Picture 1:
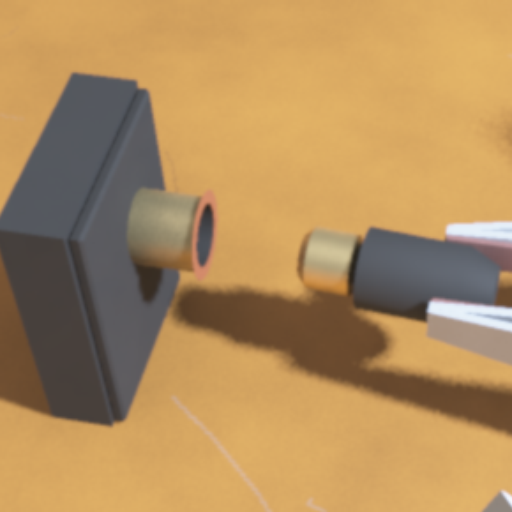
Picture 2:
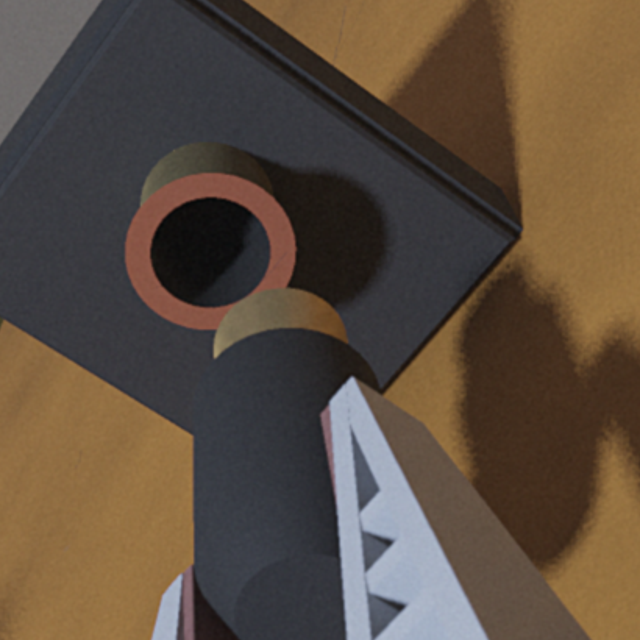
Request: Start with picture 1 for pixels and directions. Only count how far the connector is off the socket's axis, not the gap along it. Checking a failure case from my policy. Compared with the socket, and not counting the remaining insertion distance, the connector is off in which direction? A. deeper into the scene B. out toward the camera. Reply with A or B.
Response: A
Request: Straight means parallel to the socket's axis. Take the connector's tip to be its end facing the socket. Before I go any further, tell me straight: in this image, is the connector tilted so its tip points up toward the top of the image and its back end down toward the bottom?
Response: Yes
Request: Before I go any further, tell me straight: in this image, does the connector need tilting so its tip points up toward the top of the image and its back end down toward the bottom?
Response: No
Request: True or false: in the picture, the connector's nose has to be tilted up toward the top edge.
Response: False
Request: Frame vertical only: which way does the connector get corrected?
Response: Toward the top
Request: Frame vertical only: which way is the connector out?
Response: Toward the bottom
